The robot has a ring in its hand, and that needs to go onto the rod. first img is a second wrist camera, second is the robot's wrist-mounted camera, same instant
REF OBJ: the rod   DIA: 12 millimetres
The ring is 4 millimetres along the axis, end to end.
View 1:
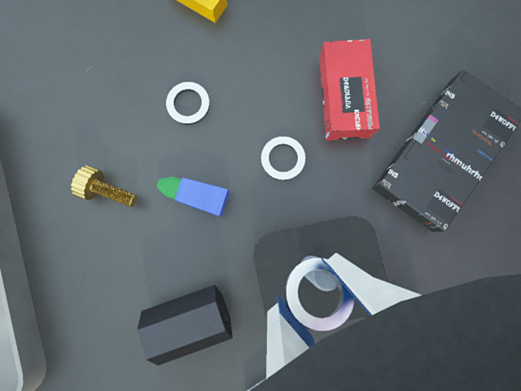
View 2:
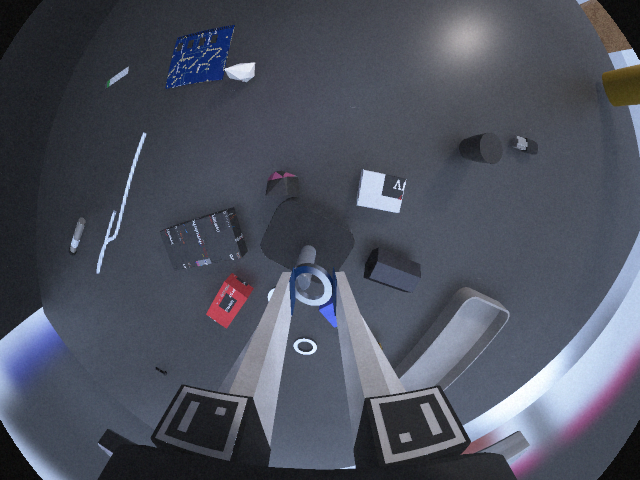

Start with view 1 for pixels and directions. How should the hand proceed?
Swing the ring's back end 9° left and 13° toward the bottom of the picture, pivoting on its leading end. Shift the ring 4.4 mm right and 6.6 mm toward the top of the picture. Then guide it straight on.

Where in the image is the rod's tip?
(327, 275)

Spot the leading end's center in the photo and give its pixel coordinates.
(317, 294)

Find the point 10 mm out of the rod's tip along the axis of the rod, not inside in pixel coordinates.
(331, 278)

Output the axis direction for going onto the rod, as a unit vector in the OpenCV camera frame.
[0.01, 0.13, 0.99]

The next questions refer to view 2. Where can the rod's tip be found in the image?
(299, 282)

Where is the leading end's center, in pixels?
(312, 283)

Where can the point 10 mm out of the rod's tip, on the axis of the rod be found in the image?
(297, 291)

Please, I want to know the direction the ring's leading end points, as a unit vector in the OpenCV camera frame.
[0.32, -0.36, 0.88]

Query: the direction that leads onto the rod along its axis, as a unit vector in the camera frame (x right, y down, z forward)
[0.06, -0.32, 0.95]

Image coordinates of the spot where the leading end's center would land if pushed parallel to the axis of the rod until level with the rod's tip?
(312, 280)

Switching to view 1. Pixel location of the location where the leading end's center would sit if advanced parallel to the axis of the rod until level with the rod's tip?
(316, 292)
